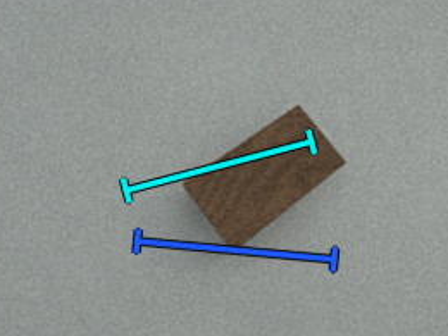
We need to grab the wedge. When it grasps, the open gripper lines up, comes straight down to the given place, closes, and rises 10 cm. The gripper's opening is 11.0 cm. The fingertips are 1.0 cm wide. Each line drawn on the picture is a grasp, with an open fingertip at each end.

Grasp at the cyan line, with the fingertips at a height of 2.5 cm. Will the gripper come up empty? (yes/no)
yes
